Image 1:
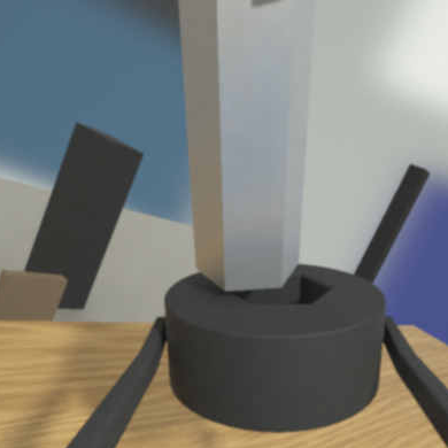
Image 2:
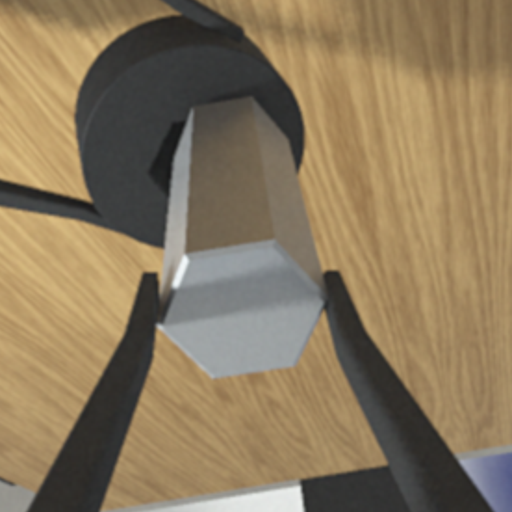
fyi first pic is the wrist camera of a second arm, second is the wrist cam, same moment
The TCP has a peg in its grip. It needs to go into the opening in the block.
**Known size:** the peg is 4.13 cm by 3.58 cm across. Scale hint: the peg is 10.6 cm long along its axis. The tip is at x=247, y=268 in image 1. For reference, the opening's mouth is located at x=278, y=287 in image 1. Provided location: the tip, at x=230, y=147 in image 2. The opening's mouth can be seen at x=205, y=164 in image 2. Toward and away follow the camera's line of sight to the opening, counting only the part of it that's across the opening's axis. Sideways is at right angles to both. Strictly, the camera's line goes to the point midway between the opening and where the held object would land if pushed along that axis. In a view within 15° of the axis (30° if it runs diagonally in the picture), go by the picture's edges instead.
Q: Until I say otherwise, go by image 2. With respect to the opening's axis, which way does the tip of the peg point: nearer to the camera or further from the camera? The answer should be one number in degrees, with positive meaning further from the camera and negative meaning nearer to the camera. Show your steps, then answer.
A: Tip at x=230, y=147
50 mm back along its center line: x=235, y=209
If it were straight, that would be at x=269, y=220
The difference has a component of 23.1 px nearer to the camera
At about 2.7 px/mm, that's 23.1 / 2.7 = 8.6 mm
Its tail end leans asin(8.6 / 50) = 10° that way, so its tip points further from the camera
Answer: 10
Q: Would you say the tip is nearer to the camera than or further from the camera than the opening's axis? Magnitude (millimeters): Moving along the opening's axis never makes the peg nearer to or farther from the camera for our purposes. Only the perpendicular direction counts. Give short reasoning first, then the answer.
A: Image 2: tip at x=230, y=147, opening at x=205, y=164
Image 1: tip at x=247, y=268, opening at x=278, y=287
Let g be the gap along the axis, d the offset away from image 2's camera, and s the offset to the right in image 2
s ≈ 10.9 mm
In image 2 it looks -1.7 mm out along the axis: 0.51 g + 0.86 d - 0.03 s = -1.7
In image 1 it looks 7.5 mm out along the axis: 0.95 g + 0.26 d + 0.19 s = 7.5
Solving: g = 7.3 mm, d = -6.0 mm
Answer: 6.0 mm nearer
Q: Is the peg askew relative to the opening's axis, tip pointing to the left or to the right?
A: Right
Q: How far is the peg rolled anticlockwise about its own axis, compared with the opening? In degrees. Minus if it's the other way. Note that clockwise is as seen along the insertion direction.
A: 7
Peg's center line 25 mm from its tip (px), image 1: x=247, y=209
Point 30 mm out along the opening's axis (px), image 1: x=279, y=212
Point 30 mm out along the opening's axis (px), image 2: x=223, y=205
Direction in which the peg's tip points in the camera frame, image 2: [-0.02, -0.45, 0.90]
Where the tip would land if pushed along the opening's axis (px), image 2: x=226, y=138
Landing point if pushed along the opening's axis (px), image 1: x=248, y=285
